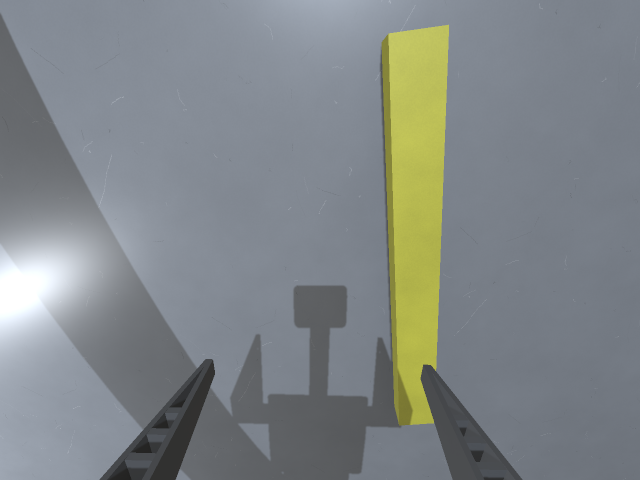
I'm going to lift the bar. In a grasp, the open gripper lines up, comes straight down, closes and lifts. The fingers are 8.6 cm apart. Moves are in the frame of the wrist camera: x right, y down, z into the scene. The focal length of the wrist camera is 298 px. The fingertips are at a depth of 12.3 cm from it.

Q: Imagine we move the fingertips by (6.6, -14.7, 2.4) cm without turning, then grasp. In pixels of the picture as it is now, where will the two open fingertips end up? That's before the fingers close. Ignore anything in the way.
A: (365, 48) and (539, 52)

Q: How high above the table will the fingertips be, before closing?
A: 1.0 cm

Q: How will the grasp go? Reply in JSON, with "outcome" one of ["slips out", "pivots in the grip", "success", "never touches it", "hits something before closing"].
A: {"outcome": "success"}
